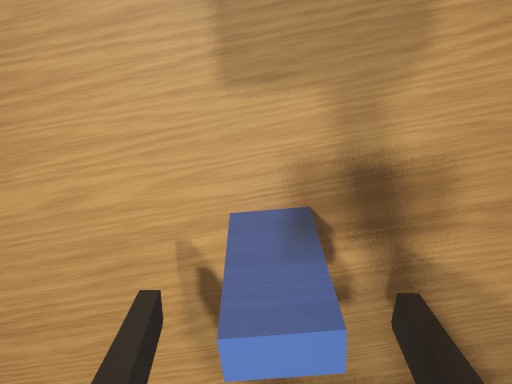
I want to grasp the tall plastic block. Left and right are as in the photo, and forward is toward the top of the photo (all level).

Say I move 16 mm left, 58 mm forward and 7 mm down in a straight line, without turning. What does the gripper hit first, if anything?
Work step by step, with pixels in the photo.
Path of the gripper's tip: [278, 306] to [217, 106]
Height above the table: 36 mm to 29 mm
Nothing is in the way.
Answer: Nothing
